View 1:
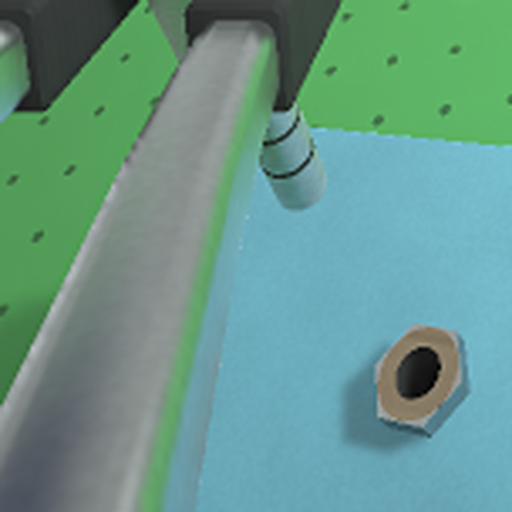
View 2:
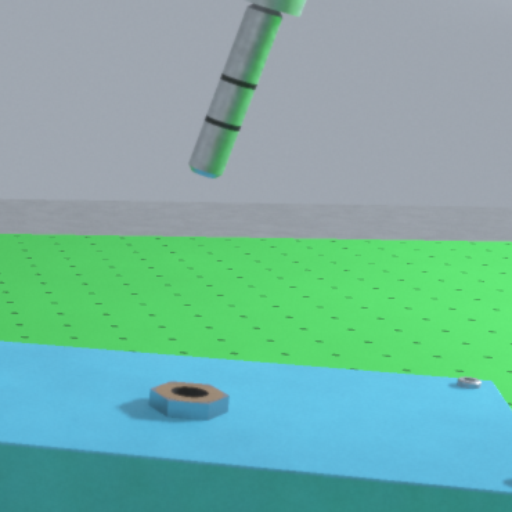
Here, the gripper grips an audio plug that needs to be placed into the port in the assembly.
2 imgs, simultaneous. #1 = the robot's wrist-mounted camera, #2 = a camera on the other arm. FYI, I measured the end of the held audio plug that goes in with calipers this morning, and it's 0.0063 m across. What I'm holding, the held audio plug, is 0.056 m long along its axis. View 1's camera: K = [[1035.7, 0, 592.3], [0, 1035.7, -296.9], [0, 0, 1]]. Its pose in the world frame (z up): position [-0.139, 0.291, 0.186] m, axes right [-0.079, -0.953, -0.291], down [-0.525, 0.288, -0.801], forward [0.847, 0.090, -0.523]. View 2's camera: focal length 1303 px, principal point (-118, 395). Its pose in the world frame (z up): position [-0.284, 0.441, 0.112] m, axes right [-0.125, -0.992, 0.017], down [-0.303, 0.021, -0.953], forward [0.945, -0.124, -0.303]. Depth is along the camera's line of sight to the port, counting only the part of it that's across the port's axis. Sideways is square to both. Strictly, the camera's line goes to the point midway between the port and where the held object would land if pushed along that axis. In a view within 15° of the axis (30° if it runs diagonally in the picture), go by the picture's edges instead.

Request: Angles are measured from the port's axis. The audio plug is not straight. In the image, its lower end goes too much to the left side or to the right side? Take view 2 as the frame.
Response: left
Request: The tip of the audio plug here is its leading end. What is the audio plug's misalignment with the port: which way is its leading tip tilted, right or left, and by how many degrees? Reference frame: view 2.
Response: Left, 15 degrees
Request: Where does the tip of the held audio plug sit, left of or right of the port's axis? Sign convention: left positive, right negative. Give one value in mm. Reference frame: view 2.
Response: 1
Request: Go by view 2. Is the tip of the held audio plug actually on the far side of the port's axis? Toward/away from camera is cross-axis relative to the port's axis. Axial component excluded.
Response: Yes
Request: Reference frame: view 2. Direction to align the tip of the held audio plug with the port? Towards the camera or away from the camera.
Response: Towards
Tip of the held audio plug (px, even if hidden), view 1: (303, 189)
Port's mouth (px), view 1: (418, 372)
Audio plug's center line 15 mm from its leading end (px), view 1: (275, 126)
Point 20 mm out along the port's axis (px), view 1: (360, 302)
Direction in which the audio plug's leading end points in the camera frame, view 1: [0.04, 0.78, 0.63]
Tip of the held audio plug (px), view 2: (203, 174)
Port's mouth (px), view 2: (189, 392)
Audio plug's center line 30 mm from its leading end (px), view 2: (267, 6)
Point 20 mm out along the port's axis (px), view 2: (199, 286)
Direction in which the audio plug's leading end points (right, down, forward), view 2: [-0.27, 0.89, 0.37]
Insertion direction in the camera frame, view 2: [-0.02, 0.95, 0.30]
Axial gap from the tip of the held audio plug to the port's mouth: 40 mm
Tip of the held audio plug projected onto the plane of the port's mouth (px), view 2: (184, 385)
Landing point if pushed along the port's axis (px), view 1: (422, 340)
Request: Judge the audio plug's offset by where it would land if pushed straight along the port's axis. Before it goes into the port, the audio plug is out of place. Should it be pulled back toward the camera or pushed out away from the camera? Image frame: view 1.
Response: Pulled back
